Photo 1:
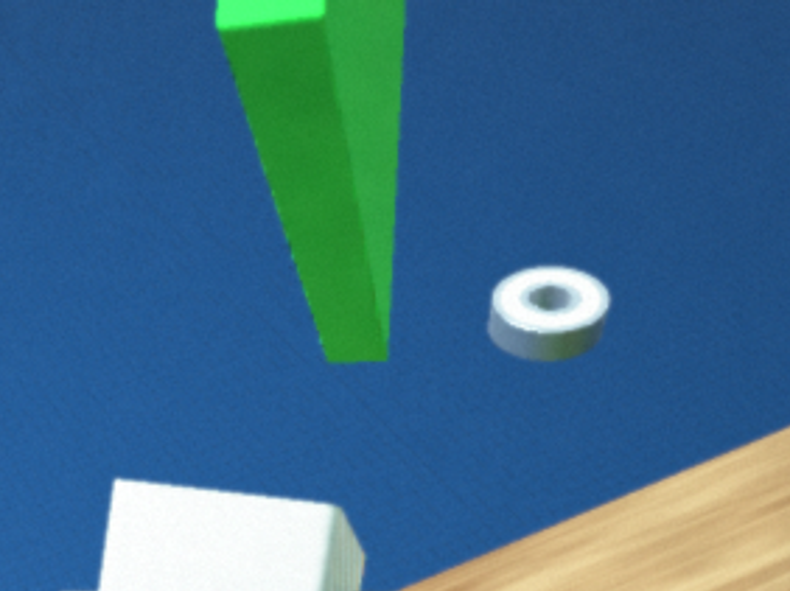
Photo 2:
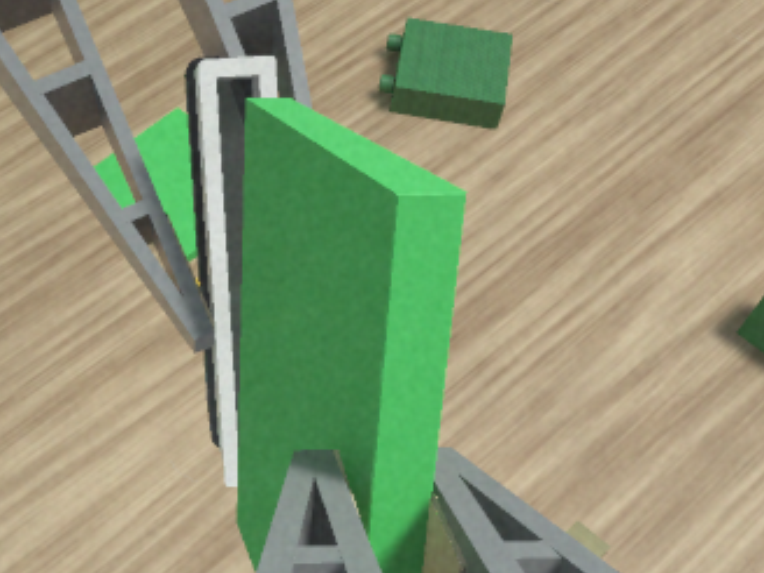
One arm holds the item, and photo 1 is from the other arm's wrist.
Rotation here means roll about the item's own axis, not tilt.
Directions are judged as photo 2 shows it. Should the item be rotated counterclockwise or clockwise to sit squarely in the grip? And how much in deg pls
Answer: Counterclockwise, 1°
